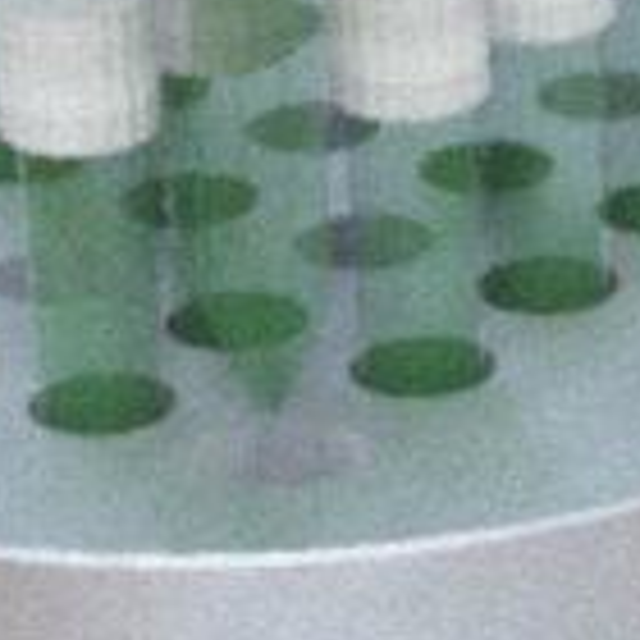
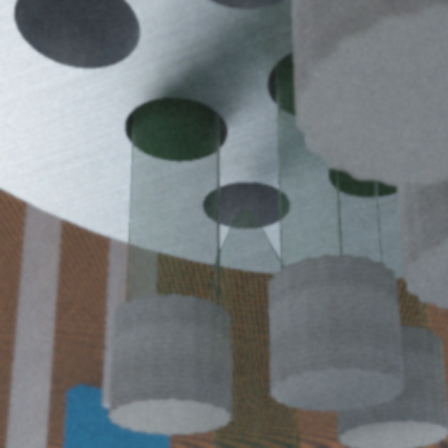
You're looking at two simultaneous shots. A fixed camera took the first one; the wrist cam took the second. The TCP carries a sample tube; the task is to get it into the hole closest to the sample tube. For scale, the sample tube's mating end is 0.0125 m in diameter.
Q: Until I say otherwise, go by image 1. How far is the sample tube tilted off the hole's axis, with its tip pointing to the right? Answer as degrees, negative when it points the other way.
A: -2
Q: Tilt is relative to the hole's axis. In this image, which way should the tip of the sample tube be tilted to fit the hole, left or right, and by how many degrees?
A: Right, 2 degrees
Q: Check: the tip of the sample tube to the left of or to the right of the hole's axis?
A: Left
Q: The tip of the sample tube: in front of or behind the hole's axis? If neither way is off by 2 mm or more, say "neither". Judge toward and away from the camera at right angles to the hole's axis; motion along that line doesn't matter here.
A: Behind
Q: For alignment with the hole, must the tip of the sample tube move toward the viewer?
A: Yes
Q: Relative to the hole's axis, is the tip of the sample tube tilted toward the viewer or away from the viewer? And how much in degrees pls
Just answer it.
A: Toward, 2°
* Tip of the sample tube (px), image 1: (269, 407)
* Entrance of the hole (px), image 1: (290, 453)
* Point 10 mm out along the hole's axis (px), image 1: (284, 358)
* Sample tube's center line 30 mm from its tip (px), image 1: (260, 114)
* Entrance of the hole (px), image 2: (246, 206)
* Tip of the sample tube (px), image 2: (245, 215)
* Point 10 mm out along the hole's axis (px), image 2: (247, 260)
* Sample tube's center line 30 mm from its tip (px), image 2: (254, 388)
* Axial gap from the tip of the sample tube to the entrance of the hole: 3.6 mm
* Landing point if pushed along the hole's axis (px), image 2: (244, 195)
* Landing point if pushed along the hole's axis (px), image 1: (271, 441)
